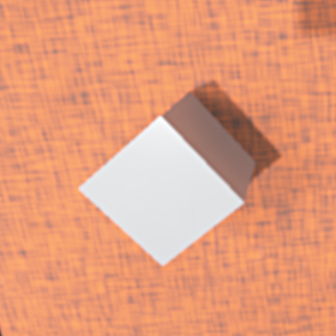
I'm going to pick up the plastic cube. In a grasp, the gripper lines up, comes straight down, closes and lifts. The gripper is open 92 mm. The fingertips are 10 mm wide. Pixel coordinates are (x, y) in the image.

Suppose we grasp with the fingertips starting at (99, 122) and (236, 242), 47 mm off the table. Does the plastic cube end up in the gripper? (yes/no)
yes
